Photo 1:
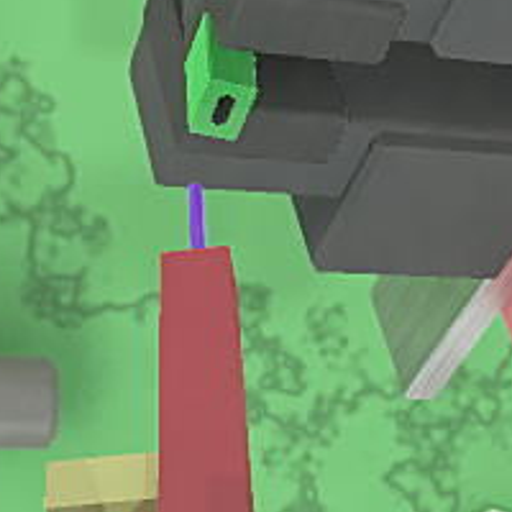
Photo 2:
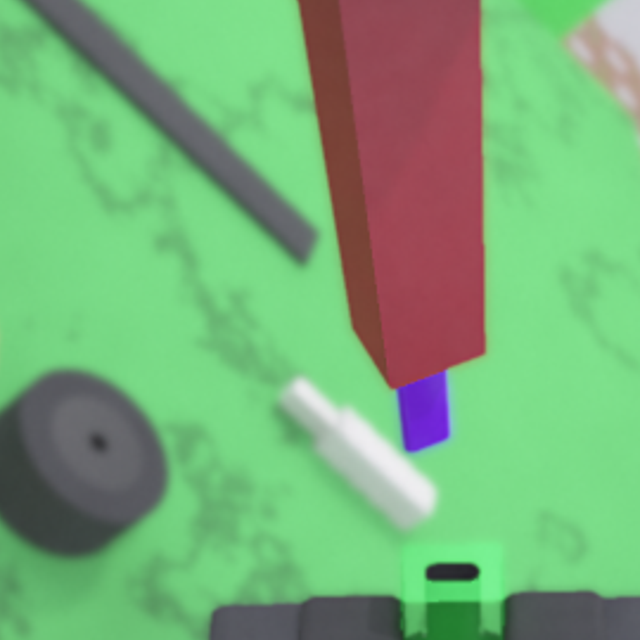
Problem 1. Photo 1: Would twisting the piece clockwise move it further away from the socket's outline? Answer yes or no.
No
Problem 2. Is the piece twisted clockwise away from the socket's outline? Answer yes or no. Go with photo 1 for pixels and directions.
No
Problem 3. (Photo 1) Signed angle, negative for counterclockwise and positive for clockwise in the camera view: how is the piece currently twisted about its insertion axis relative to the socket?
-25°
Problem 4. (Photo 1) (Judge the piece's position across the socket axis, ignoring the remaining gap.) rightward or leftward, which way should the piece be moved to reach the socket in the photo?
rightward
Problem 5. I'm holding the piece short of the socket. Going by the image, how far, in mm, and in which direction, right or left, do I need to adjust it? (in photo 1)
3.3 mm, right
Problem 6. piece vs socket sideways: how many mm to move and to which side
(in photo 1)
3.3 mm, right
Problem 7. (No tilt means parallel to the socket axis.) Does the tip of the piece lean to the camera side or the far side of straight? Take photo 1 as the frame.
It leans to the camera side, by 2°.
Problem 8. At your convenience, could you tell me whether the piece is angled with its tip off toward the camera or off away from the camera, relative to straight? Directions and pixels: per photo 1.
Toward
